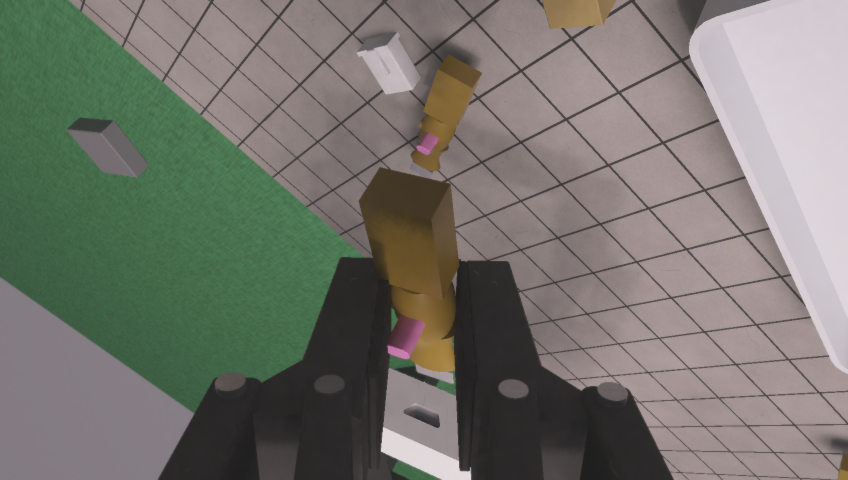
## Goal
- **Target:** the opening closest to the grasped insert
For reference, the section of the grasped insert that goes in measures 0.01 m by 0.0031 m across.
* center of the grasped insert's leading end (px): [437, 373]
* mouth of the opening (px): [423, 414]
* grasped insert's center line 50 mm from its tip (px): [414, 248]
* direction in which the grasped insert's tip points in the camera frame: [0.10, 0.63, 0.77]
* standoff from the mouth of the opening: 20.1 mm
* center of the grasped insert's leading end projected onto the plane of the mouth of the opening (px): [437, 406]
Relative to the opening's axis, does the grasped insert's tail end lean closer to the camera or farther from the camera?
farther
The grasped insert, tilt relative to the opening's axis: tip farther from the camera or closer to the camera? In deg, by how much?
closer, 2°
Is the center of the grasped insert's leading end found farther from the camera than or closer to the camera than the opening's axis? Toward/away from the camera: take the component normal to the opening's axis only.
farther
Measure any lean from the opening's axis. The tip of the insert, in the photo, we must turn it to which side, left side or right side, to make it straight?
left
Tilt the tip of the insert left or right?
Left
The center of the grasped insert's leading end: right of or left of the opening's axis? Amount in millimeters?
right, 3.9 mm
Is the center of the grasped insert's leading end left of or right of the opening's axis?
right
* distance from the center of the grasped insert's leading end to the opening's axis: 4.4 mm
